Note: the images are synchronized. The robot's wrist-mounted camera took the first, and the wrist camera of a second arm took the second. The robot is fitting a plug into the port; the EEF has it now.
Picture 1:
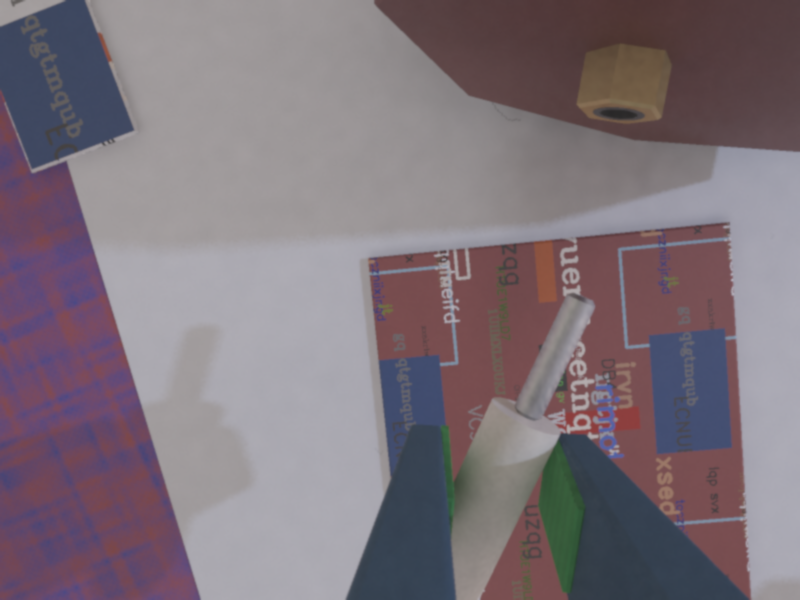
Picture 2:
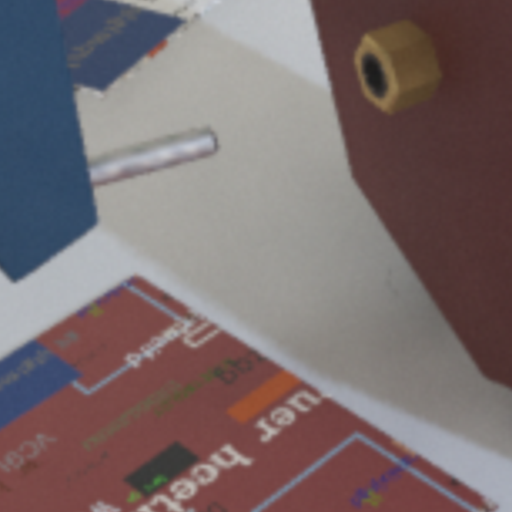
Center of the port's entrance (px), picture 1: (618, 113)
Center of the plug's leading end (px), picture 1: (582, 296)
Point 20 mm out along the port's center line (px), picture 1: (589, 267)
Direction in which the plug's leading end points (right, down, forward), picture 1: [0.39, -0.91, -0.15]
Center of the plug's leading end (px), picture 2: (215, 138)
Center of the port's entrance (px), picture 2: (374, 75)
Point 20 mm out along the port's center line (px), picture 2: (242, 124)
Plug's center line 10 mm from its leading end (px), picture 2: (140, 158)
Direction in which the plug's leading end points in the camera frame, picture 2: [0.96, -0.27, 0.10]
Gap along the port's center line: 24.0 mm
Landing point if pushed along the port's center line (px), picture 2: (374, 79)
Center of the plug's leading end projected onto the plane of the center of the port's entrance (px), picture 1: (616, 114)
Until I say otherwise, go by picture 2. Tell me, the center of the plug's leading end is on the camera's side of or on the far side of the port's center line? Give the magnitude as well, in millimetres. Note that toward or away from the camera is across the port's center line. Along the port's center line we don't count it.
Far side, 0.4 mm
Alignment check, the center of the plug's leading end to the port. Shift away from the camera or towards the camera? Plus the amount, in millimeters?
Towards, 0.4 mm
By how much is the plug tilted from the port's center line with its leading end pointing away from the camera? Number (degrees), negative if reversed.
-14
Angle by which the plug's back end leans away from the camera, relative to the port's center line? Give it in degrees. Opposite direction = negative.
14
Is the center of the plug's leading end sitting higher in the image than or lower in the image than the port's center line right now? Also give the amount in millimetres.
Lower, 0.5 mm
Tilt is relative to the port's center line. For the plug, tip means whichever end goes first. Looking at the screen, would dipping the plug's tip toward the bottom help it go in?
No
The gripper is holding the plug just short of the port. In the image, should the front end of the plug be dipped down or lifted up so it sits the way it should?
up
